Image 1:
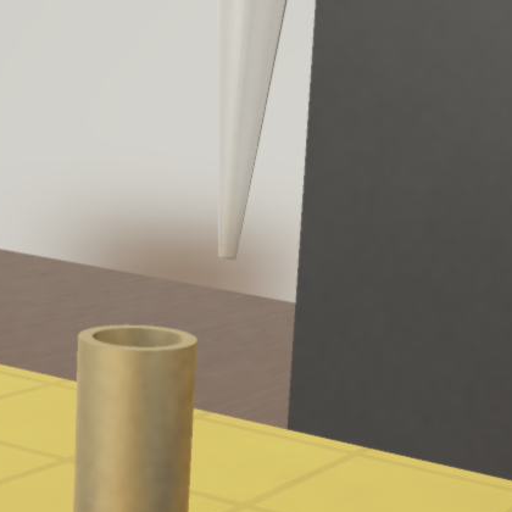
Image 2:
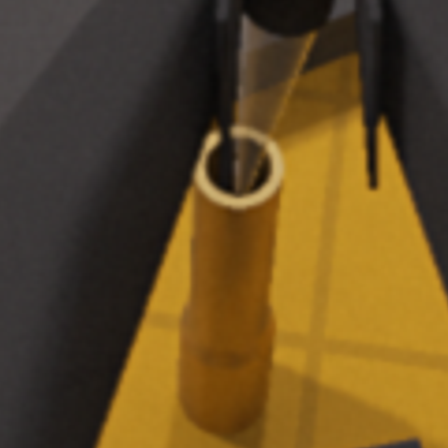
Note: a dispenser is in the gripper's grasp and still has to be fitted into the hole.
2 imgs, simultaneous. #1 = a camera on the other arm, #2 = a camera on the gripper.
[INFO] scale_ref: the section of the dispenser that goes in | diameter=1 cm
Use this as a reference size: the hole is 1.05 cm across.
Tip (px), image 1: (226, 257)
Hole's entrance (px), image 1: (138, 337)
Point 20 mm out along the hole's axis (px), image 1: (145, 167)
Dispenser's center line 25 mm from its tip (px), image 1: (248, 36)
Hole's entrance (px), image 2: (238, 166)
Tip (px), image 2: (241, 190)
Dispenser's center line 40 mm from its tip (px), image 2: (281, 13)
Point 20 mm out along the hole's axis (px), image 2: (244, 86)
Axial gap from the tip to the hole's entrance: 11 mm
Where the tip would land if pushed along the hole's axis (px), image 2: (238, 232)
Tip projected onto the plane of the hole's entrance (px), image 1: (221, 350)

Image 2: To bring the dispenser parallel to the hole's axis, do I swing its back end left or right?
Left

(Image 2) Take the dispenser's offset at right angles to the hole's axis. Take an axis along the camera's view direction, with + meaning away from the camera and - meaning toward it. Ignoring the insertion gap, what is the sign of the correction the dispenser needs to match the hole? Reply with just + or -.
+

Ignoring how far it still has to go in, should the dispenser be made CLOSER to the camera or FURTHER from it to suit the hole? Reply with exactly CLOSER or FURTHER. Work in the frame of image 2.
FURTHER
